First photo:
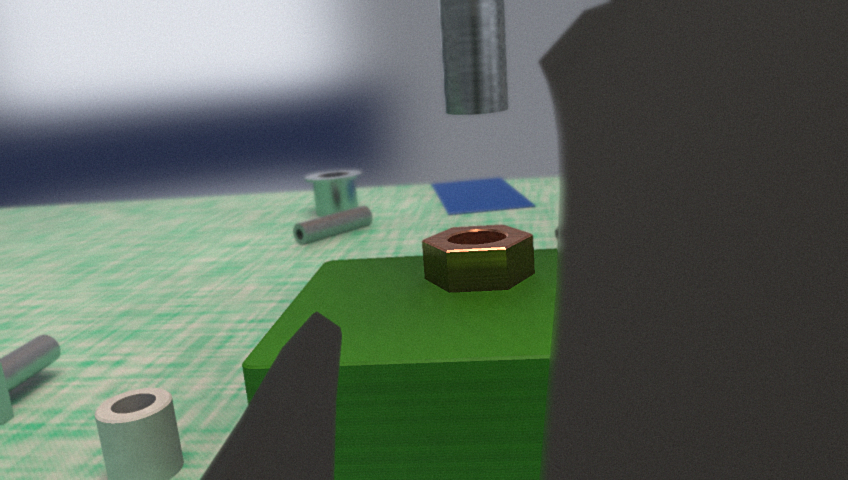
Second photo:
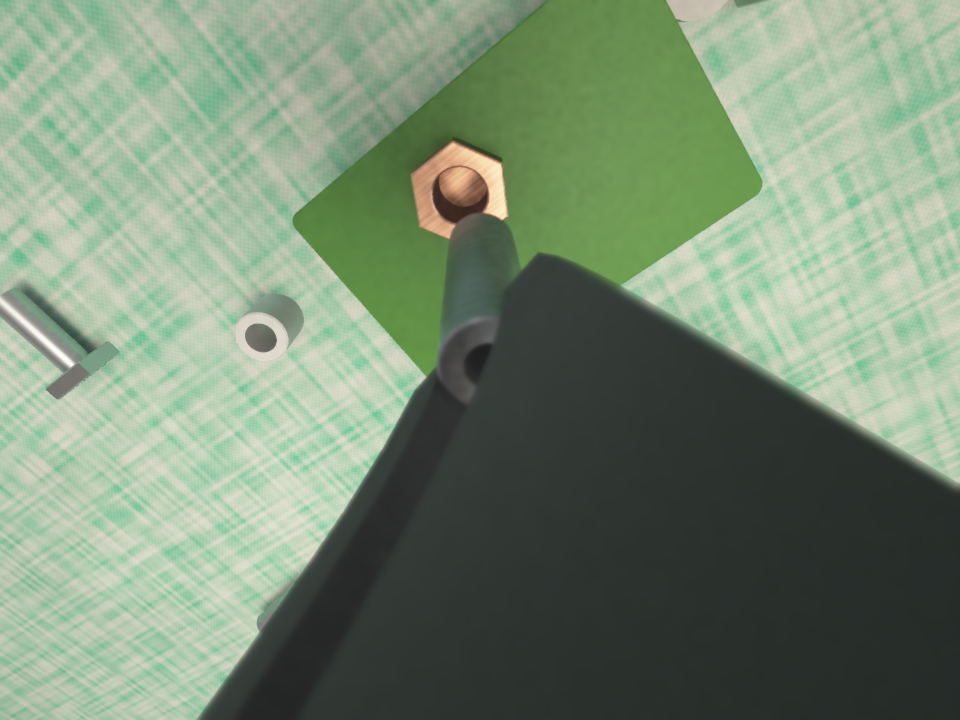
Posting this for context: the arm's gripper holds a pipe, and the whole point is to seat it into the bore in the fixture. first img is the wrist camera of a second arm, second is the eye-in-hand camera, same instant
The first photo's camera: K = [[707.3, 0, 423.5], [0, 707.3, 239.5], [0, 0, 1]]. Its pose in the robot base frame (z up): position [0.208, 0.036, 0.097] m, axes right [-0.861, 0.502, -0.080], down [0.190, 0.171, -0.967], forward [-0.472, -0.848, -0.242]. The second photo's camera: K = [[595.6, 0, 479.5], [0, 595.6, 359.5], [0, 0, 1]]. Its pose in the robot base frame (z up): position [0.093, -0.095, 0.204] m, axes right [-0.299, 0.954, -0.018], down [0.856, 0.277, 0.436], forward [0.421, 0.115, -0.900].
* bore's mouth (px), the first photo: (476,236)
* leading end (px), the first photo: (476,110)
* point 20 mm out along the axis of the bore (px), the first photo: (471,148)
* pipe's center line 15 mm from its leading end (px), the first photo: (473,36)
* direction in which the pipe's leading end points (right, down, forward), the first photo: [0.07, 0.96, 0.29]
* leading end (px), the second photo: (481,245)
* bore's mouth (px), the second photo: (459,196)
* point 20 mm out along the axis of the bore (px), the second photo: (455,214)
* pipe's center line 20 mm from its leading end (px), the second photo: (483,279)
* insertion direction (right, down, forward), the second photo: [0.02, -0.44, 0.90]
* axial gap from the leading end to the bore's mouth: 0.029 m
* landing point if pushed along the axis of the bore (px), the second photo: (483,214)
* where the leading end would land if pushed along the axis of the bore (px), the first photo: (485,243)
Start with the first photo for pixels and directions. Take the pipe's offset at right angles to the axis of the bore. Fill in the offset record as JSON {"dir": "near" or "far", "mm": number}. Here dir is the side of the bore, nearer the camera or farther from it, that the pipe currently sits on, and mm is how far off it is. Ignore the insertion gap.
{"dir": "near", "mm": 7}
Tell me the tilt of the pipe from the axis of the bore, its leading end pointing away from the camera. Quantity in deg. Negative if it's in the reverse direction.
2.5
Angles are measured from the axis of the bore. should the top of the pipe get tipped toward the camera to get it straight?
no
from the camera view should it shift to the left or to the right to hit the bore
to the left
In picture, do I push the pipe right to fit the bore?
No
